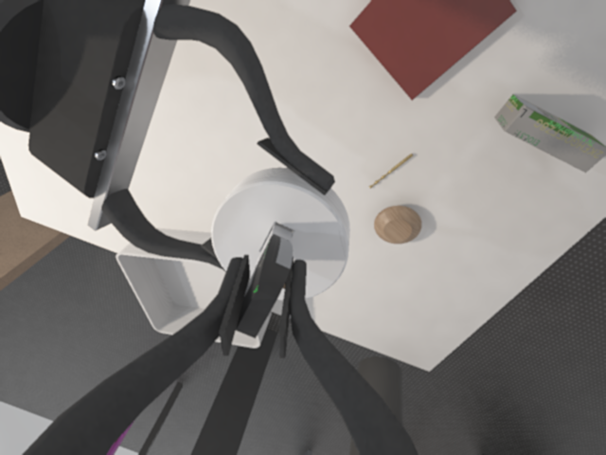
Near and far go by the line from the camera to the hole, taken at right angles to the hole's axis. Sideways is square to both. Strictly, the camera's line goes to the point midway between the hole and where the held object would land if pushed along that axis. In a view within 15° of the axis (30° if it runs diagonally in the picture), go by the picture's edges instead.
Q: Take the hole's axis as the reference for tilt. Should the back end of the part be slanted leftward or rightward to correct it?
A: It should be slanted leftward.

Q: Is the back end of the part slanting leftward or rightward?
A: It slants rightward.

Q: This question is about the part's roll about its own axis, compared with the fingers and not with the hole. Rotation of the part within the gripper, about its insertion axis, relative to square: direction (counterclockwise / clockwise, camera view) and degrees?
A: clockwise, 25.0°

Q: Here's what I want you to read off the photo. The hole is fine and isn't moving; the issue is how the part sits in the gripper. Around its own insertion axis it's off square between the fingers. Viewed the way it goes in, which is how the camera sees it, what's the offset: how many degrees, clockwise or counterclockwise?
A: 25.0 degrees clockwise

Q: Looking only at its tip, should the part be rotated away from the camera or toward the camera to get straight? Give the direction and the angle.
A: Toward the camera, 9.2°
